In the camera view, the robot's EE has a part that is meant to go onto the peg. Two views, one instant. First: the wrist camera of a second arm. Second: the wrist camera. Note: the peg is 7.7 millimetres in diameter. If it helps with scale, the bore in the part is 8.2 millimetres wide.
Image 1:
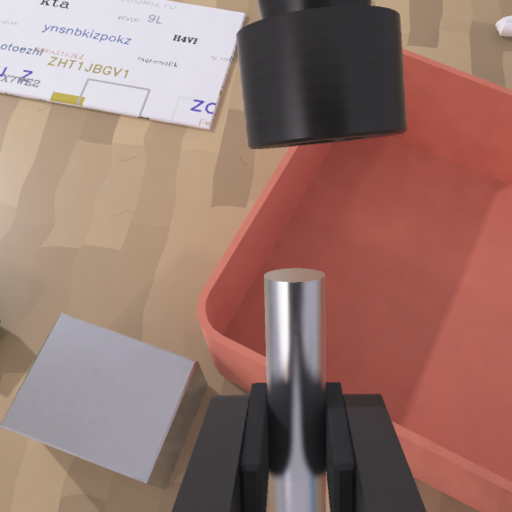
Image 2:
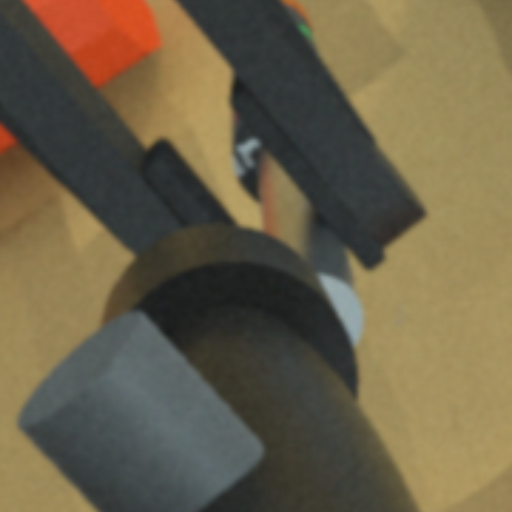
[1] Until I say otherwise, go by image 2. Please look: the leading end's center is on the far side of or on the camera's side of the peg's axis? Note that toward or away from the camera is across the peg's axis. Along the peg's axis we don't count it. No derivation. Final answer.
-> Camera's side

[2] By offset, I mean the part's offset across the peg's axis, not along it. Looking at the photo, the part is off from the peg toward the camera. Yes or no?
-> Yes

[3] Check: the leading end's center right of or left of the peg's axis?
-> Left

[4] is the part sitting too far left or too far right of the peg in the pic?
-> too far left

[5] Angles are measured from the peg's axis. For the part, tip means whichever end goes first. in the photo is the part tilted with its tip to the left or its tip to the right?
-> left

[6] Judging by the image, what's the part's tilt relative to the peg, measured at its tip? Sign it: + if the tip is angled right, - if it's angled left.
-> -5°
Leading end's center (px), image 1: (326, 141)
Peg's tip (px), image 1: (294, 274)
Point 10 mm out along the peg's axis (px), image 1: (293, 194)
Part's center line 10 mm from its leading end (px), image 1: (318, 42)
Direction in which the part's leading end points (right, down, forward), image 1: [0.10, 0.98, 0.17]
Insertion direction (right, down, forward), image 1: [0.02, 0.98, 0.20]
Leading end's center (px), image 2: (217, 338)
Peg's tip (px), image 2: (315, 320)
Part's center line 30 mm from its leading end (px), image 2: (259, 491)
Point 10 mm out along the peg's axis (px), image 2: (321, 360)
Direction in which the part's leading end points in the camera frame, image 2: [-0.12, -0.15, 0.98]
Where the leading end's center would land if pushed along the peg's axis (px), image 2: (219, 276)
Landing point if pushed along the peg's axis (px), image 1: (327, 290)
